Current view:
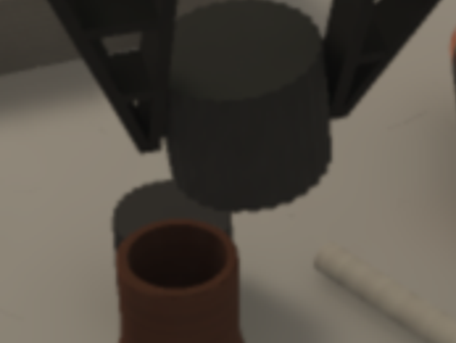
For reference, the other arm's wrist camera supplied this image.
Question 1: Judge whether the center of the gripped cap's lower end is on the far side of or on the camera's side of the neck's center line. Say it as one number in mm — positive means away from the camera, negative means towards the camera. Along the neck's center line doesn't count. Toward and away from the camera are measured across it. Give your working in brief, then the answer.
Bottom at (250, 157), neck at (177, 255)
Gap along the axis ≈ 19.8 mm
Pushed straight on, it lands at (250, 239)
Its miss has a component of 14.7 px away from the camera
Scale that way ≈ 3.28 px/mm
Offset = 14.7 / 3.28 = 4.5 mm
So: 4.5
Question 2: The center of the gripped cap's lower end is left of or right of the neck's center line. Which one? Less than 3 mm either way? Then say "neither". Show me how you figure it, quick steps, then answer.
Bottom at (250, 157), neck at (177, 255)
Gap along the axis ≈ 19.8 mm
Pushed straight on, it lands at (250, 239)
Its miss has a component of 73.5 px right
Scale that way ≈ 5.13 px/mm
Offset = 73.5 / 5.13 = 14.3 mm
So: right
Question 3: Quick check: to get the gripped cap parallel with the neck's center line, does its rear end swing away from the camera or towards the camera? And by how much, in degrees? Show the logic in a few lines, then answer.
If it were straight, the gripped cap would be seen about 54° from end-on
It's seen about 50° from end-on
Its rear end leans 54 - 50 = 4° towards the camera, so its bottom points away from the camera
So: away, 4 deg
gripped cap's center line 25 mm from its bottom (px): (235, 49)
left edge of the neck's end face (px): (118, 256)
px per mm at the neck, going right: 5.2
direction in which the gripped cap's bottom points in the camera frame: [0.13, 0.77, 0.62]
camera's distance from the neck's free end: 25.6 cm
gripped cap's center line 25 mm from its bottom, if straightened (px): (251, 42)
